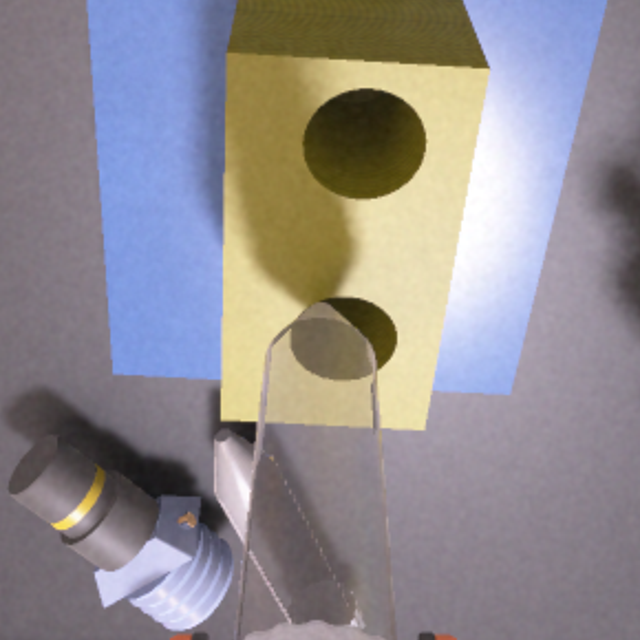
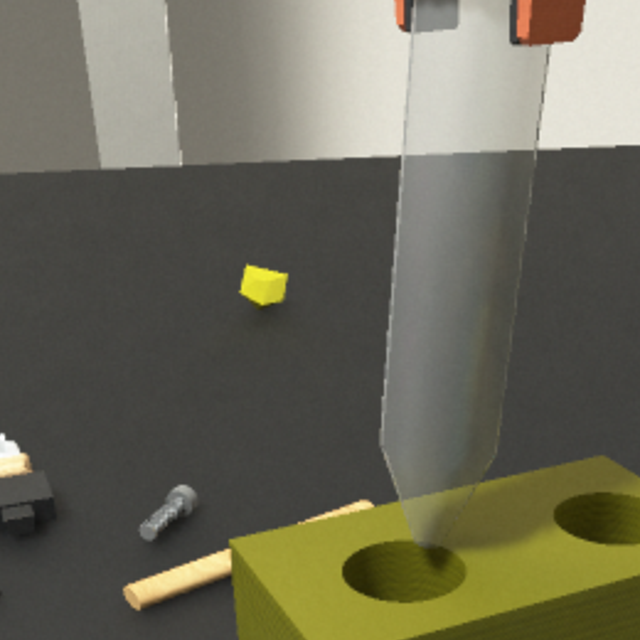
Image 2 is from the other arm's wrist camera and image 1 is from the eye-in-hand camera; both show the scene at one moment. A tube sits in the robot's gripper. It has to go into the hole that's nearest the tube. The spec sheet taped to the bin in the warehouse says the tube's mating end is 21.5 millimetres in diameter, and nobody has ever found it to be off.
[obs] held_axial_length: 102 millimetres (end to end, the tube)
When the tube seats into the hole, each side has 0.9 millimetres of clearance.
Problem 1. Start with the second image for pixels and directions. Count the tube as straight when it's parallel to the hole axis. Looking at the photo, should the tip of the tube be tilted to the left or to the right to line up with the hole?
To the right.
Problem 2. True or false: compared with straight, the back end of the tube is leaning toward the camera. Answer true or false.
false
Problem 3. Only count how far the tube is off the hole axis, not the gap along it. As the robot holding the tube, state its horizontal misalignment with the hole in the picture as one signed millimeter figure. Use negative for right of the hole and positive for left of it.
-5 mm
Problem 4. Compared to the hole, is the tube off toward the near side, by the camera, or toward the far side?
Toward the far side, 9 mm.
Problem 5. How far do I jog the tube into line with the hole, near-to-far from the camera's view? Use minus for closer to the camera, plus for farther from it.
-9 mm
